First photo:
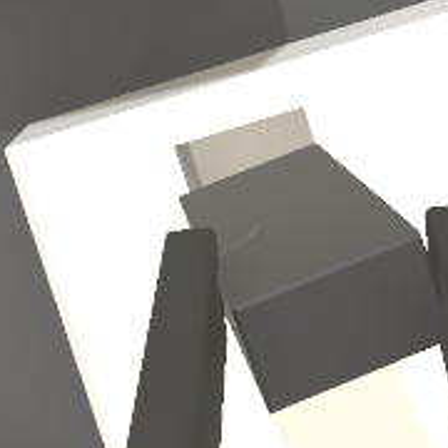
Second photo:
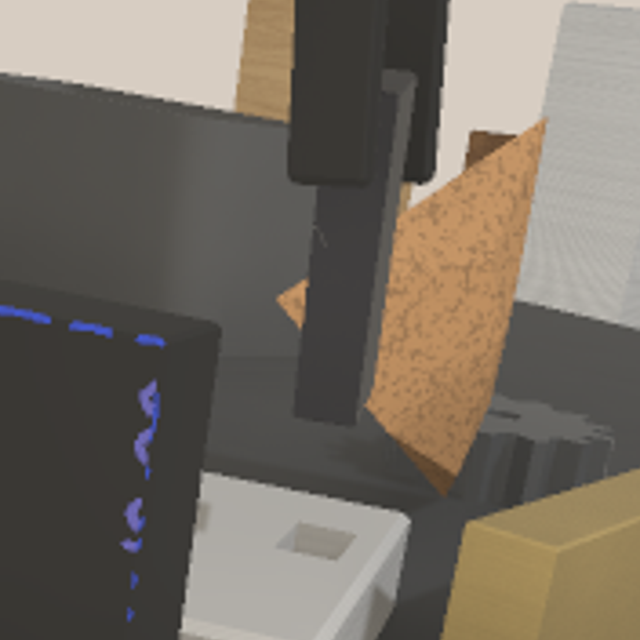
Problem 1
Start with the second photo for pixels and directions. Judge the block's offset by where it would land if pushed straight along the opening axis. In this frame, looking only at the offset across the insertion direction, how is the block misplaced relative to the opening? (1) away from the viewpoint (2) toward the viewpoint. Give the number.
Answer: 2
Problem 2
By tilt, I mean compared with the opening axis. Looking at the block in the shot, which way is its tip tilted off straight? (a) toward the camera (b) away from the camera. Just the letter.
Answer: b
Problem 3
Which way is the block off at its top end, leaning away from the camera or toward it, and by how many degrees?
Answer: Toward the camera, 11°
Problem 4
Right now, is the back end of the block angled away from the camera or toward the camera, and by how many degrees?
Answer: Toward the camera, 11 degrees
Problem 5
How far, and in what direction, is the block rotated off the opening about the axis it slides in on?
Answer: 2 degrees counterclockwise
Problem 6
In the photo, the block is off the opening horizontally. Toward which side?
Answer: The left side
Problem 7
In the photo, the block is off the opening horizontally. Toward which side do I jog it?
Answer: The right side
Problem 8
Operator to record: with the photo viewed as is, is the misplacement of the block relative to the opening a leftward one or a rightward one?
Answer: Leftward
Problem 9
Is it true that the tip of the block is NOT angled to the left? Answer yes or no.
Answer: yes
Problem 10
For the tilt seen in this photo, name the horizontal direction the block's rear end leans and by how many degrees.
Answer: Left, 2°
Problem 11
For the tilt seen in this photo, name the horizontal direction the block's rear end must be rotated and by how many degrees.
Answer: Right, 2°
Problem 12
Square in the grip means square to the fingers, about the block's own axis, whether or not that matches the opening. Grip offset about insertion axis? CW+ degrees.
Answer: -15°
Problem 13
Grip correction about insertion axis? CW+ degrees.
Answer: +15°
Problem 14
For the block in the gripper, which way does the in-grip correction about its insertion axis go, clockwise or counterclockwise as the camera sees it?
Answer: clockwise
